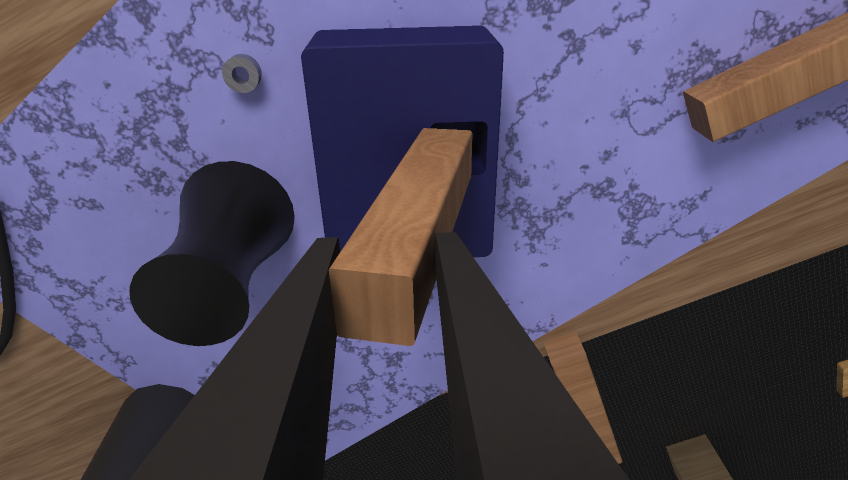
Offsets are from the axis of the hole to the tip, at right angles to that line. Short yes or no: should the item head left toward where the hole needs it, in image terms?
No
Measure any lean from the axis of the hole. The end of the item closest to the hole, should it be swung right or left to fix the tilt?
It should be swung left.
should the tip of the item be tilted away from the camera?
no
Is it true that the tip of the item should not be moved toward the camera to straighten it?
No
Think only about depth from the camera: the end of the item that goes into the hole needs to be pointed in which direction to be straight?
Toward the camera
